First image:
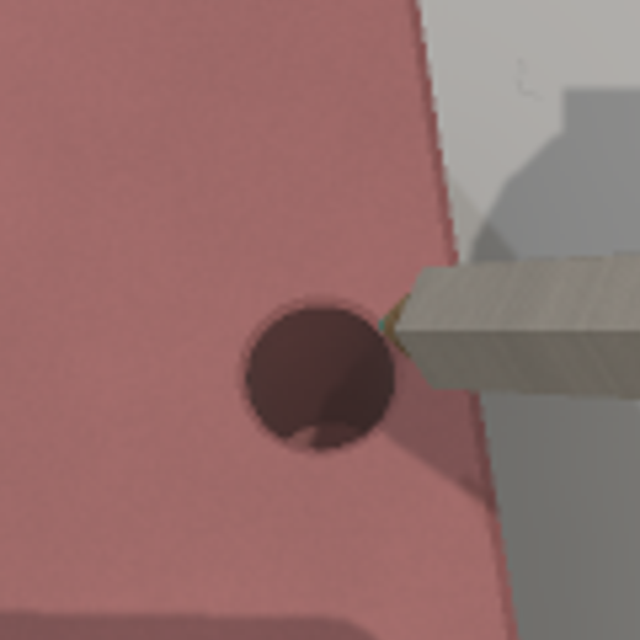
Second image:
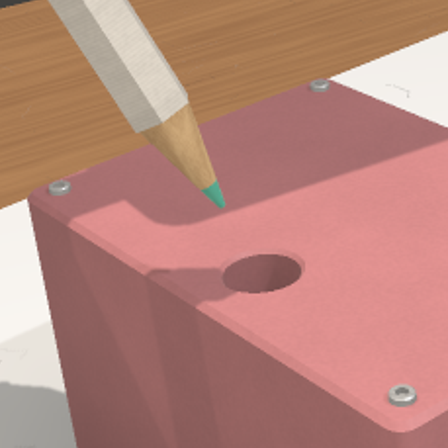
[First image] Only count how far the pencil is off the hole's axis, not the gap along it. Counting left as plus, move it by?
6 mm

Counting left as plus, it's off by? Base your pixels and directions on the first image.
-6 mm

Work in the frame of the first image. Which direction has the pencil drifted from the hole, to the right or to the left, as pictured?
It has drifted to the right.

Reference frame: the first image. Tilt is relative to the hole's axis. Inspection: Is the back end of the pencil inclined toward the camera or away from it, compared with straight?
The back end is inclined 18° toward the camera.

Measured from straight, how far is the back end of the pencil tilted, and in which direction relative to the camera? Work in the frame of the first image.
18°, toward the camera

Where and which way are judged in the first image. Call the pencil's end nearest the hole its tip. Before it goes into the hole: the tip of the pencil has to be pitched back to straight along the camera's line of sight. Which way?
Toward the lens

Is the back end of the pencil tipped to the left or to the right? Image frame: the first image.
right

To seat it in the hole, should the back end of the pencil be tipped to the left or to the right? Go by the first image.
left

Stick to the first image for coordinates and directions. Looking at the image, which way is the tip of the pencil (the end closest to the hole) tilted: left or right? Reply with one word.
left
